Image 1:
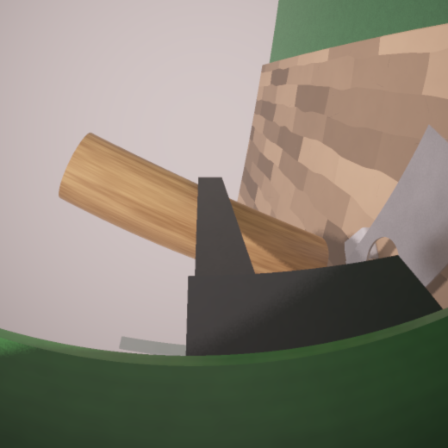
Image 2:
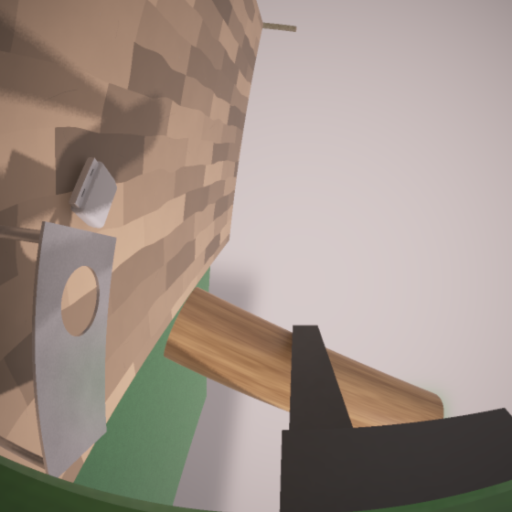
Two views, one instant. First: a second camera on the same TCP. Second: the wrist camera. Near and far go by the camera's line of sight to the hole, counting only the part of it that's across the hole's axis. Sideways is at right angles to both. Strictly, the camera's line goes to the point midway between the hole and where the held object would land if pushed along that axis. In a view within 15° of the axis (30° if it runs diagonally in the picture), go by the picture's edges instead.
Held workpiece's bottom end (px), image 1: [307, 264]
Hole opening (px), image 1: [381, 263]
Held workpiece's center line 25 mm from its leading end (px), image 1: [267, 250]
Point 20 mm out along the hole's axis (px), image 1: [353, 264]
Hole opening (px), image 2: [81, 301]
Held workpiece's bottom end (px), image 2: [181, 321]
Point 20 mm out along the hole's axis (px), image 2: [119, 309]
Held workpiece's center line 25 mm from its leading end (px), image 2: [237, 349]
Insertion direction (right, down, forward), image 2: [-0.99, -0.15, -0.07]
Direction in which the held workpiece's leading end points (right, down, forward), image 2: [-0.89, -0.44, -0.15]
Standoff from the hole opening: 4.82 cm
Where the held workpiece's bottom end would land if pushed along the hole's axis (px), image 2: [81, 301]
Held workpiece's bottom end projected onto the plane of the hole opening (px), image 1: [381, 263]

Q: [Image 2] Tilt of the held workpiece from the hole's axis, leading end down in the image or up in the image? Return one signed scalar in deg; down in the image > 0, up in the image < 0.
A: -16

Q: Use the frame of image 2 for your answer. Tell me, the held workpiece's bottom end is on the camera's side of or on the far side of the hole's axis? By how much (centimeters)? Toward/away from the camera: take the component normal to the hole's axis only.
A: 0.00 cm

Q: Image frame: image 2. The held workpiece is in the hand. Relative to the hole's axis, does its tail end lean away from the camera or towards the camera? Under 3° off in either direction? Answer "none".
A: Away

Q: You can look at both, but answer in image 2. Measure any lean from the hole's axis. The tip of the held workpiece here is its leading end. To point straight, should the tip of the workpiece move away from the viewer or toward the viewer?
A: away

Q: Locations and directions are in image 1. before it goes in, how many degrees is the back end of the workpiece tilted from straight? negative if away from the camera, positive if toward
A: +11°
